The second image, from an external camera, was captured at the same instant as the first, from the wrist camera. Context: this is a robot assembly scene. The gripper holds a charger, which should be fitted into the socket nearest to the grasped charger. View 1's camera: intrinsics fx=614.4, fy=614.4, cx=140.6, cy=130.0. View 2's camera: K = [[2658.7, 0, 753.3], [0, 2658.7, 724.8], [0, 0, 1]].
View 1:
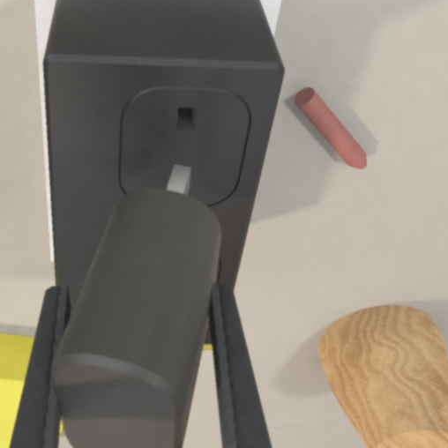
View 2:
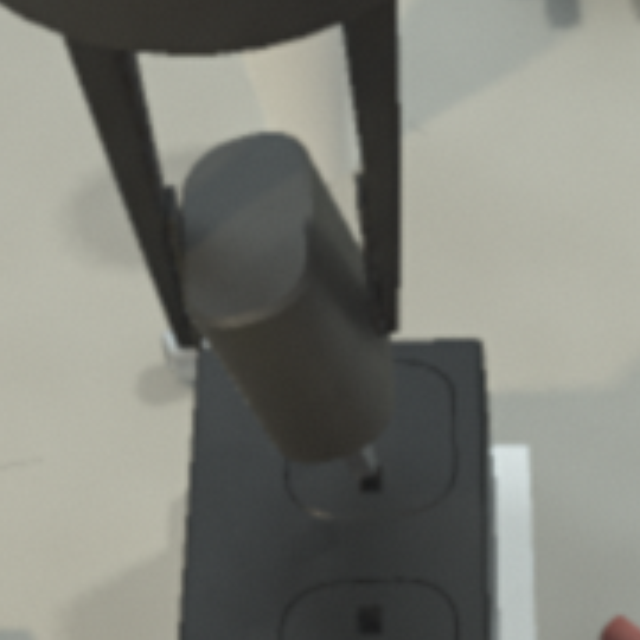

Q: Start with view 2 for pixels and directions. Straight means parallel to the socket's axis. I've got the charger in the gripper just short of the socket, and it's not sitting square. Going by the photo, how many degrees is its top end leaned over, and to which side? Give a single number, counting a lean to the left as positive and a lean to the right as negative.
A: 16°
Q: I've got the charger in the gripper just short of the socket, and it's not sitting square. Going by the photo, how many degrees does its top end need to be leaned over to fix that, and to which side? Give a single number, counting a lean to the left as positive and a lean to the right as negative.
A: -16°
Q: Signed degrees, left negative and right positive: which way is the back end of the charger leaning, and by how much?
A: -16°
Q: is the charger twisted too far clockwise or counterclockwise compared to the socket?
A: counterclockwise
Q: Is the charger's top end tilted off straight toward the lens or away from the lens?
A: Toward the lens, 2 degrees.
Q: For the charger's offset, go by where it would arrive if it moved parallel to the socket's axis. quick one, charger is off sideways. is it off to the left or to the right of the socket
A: to the left
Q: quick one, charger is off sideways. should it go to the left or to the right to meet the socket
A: to the right
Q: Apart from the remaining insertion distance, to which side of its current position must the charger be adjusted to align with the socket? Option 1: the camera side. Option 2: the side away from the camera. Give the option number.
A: 2
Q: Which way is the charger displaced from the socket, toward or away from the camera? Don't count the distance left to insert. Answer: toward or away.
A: toward
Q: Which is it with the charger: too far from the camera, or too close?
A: Too close to the camera, 7.1 mm.
